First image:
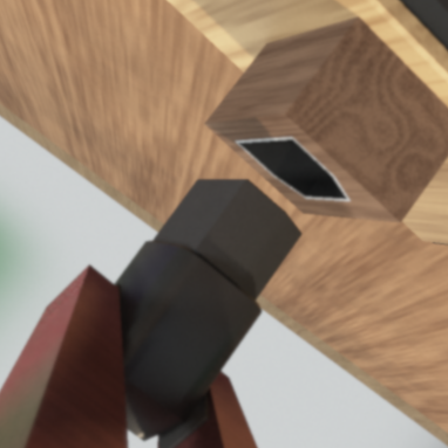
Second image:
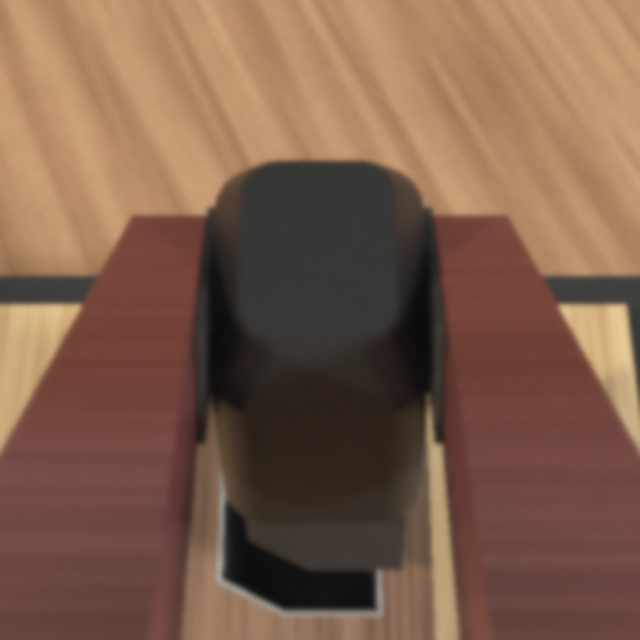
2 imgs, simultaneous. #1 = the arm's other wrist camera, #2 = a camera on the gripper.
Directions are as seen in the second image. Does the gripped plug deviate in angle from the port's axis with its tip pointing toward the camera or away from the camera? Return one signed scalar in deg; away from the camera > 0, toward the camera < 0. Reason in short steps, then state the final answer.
Tip at (324, 470)
30 mm back along its center line: (320, 320)
If it were straight, that would be at (325, 315)
The difference has a component of 5.0 px toward the camera
At about 10.42 px/mm, that's 5.0 / 10.42 = 0.5 mm
Its rear end leans asin(0.5 / 30) = 1° that way, so its tip points away from the camera
Answer: 1
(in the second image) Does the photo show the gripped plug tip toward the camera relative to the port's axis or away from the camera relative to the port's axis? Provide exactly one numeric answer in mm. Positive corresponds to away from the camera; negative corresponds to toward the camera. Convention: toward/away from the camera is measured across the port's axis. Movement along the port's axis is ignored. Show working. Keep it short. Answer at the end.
The second image: tip at (324, 470), port at (300, 509)
The first image: tip at (252, 204), port at (295, 169)
Let g be the gap along the axis, d the offset away from the second image's camera, and s the offset to the right in the second image
s ≈ 2.5 mm
In the second image it looks 3.6 mm out along the axis: 0.41 g + 0.91 d - 0.01 s = 3.6
In the first image it looks 8.9 mm out along the axis: 0.96 g + 0.27 d - 0.11 s = 8.9
Solving: g = 9.7 mm, d = -0.4 mm
Answer: -0.4
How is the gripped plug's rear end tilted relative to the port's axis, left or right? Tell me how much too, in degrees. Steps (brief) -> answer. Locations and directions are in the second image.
Tip at (324, 470)
30 mm back along its center line: (320, 320)
If it were straight, that would be at (325, 315)
The difference has a component of 5.5 px left
At about 11.85 px/mm, that's 5.5 / 11.85 = 0.5 mm
Its rear end leans asin(0.5 / 30) = 1° that way, so its tip points right
Answer: left, 1°
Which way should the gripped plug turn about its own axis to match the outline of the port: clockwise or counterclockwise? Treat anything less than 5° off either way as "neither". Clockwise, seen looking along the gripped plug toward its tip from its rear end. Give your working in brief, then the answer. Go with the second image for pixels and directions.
Across its tip, its midline runs from (249, 471) to (399, 470)
Matched to the port, that would run from (249, 471) to (399, 470)
So it's rolled about 0°
Answer: neither
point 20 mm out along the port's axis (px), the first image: (226, 261)
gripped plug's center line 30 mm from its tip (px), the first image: (148, 350)
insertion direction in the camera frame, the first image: [0.60, -0.78, 0.16]
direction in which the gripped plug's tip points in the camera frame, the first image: [0.59, -0.79, 0.17]
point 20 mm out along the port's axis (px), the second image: (298, 419)
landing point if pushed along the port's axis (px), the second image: (324, 512)
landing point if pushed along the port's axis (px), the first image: (285, 160)
